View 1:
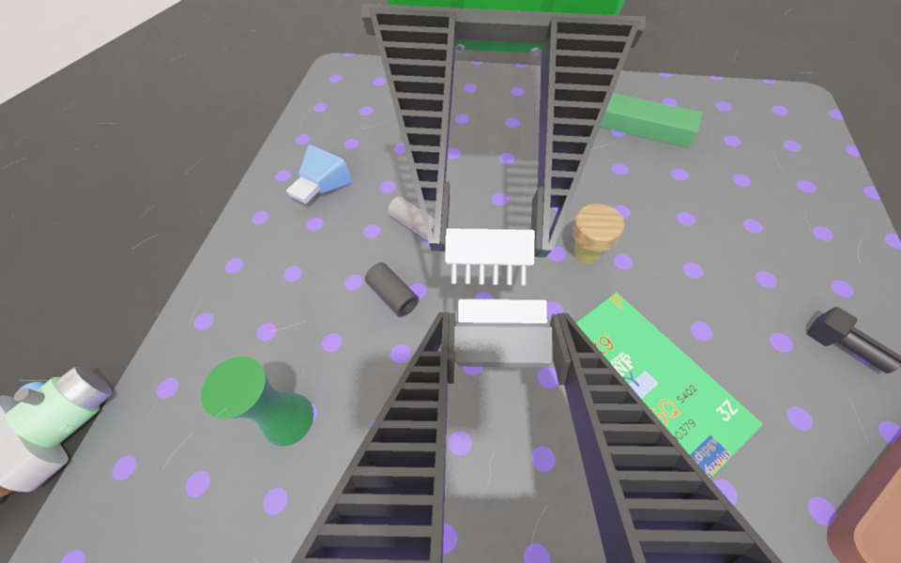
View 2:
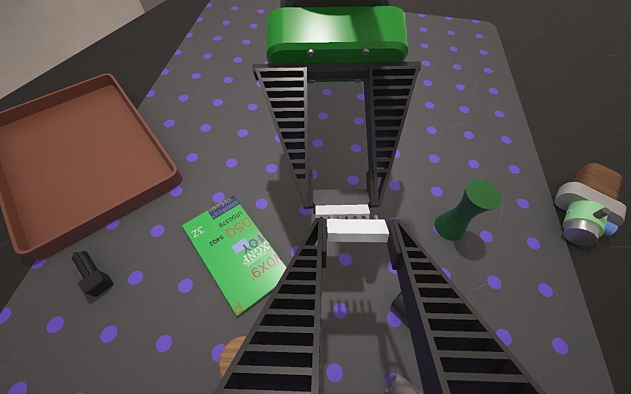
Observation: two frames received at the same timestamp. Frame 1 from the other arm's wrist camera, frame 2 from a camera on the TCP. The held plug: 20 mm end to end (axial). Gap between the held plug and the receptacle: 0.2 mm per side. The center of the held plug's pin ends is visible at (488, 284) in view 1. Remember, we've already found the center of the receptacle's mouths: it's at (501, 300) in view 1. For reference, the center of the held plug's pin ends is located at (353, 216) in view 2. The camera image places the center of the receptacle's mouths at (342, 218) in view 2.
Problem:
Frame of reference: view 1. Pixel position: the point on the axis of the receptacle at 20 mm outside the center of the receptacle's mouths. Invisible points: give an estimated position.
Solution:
(501, 249)

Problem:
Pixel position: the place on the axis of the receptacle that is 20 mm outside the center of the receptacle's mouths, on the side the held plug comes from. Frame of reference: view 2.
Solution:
(346, 242)

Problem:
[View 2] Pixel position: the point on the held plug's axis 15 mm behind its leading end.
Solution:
(356, 232)

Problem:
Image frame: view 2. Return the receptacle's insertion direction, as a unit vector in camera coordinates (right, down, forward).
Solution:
[-0.02, -0.60, 0.80]

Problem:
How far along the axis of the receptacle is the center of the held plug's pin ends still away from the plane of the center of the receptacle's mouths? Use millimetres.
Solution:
5 mm

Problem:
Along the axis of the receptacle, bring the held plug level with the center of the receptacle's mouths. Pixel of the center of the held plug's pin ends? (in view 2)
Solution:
(352, 209)

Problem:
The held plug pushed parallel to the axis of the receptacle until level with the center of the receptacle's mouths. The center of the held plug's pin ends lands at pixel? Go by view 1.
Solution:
(488, 298)

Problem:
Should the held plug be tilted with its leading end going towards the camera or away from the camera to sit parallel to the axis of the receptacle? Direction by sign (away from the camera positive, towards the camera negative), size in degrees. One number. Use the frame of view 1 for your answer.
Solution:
-6

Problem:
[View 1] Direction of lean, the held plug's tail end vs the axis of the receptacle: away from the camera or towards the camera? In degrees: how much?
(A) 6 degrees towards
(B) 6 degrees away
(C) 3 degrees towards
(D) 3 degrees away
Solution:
A

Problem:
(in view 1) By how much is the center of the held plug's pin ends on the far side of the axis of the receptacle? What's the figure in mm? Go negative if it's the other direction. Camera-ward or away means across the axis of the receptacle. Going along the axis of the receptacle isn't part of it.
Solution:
-7

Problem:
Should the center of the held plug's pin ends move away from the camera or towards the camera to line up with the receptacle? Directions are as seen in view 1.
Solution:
Away

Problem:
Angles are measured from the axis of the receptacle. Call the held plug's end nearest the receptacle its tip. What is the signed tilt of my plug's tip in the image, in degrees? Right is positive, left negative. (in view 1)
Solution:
-2°

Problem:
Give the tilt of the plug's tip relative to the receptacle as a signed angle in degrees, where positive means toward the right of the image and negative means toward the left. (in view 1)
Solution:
-2°

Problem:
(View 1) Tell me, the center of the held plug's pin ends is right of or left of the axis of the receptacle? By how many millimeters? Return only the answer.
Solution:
Left, 5 mm

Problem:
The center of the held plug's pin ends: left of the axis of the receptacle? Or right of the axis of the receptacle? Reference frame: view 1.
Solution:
Left
